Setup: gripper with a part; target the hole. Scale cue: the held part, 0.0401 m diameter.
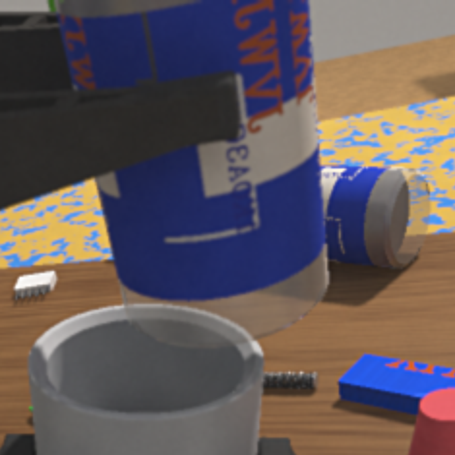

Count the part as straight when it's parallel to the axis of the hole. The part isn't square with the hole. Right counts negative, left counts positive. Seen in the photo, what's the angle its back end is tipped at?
10°

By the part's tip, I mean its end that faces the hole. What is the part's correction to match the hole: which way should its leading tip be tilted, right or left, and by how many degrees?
Left, 10 degrees

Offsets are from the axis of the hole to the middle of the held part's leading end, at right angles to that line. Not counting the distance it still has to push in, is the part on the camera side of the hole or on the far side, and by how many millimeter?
On the camera side, 1.7 mm.

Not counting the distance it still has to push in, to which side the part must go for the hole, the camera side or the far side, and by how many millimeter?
To the far side, 1.7 mm.

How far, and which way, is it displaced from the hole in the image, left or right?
16.2 mm right

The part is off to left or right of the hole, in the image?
Right
